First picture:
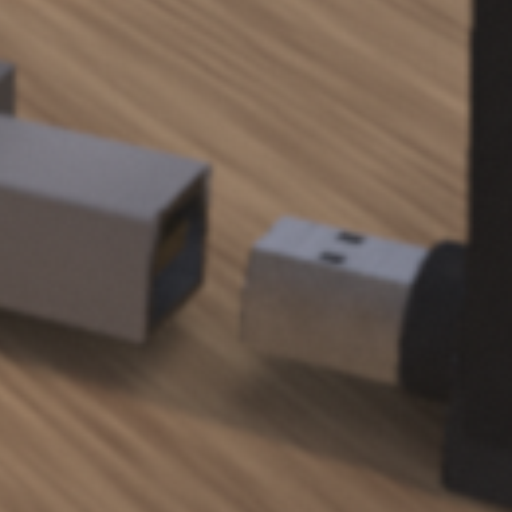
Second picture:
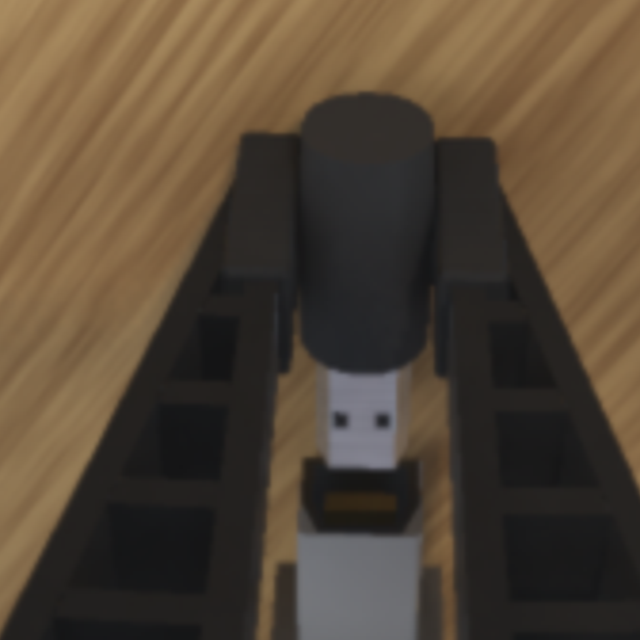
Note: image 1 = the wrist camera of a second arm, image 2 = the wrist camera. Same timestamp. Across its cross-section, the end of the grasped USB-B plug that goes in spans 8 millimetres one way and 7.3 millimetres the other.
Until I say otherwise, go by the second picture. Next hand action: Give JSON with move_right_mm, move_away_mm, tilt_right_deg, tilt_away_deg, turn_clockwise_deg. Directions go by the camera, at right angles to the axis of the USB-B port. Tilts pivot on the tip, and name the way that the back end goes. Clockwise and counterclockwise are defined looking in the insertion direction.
{"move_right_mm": 0.0, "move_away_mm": -0.2, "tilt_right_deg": 0, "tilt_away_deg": 0, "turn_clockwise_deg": 0}
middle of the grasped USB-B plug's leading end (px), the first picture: [262, 276]
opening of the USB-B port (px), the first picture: [178, 253]
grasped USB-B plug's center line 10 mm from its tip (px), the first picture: [395, 308]
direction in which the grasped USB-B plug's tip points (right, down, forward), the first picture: [-0.88, -0.23, 0.43]
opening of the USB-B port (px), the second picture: [360, 495]
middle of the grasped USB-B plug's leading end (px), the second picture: [362, 441]
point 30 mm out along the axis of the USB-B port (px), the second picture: [366, 225]
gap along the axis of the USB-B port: 7 mm
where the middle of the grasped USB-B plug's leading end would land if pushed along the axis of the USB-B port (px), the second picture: [360, 494]
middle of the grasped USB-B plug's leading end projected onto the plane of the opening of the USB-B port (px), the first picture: [178, 255]
